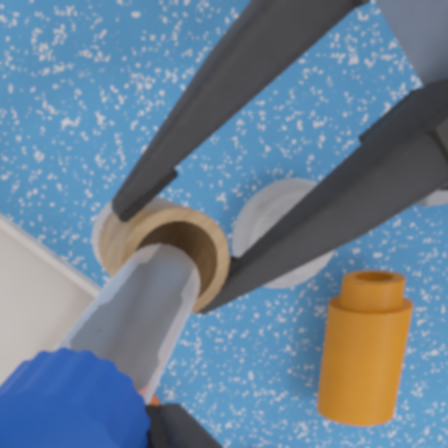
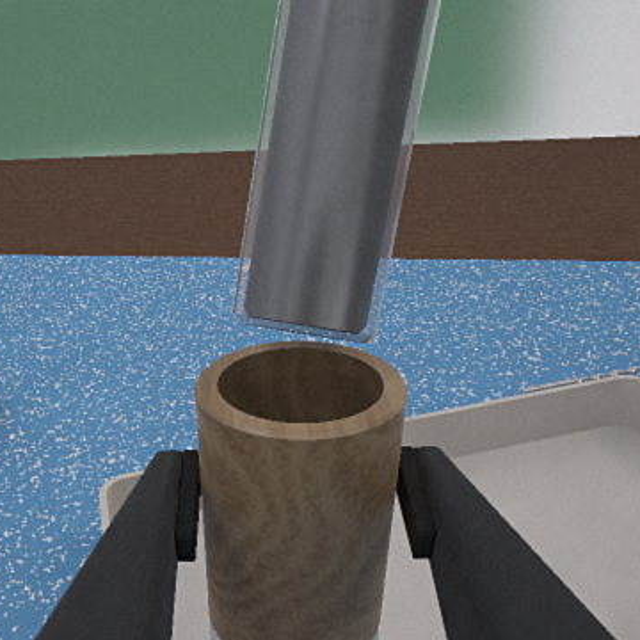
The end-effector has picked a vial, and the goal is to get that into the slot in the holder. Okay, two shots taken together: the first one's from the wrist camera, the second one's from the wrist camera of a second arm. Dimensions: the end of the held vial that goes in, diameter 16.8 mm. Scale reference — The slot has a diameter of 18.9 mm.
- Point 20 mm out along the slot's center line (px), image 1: (200, 284)
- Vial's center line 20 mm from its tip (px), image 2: (333, 150)
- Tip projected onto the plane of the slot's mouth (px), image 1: (156, 278)
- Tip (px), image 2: (301, 332)
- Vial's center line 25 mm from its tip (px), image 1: (134, 322)
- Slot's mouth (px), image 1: (174, 265)
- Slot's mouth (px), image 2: (300, 382)
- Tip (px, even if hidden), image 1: (160, 282)
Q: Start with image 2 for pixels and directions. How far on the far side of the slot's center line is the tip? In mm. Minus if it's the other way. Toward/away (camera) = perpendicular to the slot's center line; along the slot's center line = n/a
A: 4.8
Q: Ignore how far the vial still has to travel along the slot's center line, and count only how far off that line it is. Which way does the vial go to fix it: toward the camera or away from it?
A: Toward the camera, 4.8 mm.
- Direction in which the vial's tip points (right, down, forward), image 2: [-0.16, 0.97, 0.21]
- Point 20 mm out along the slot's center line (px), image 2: (304, 198)
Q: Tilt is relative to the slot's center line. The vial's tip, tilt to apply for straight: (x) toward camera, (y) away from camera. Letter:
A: y
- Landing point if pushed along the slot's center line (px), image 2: (300, 363)
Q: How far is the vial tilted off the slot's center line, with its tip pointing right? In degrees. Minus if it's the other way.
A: -8
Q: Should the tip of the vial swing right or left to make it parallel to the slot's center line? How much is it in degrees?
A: 8° right
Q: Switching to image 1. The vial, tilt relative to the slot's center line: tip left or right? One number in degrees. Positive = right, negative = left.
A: 23
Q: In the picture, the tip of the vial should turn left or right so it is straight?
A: left
